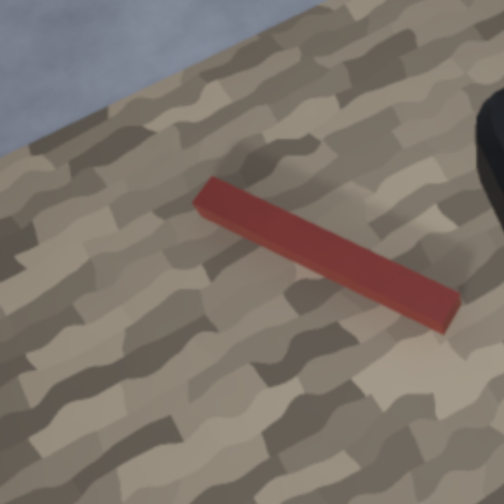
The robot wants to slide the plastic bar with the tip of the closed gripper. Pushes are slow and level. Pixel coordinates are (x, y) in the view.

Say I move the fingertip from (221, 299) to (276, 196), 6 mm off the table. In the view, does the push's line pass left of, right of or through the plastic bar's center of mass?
Left of it

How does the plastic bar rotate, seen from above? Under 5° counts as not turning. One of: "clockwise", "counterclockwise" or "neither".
clockwise
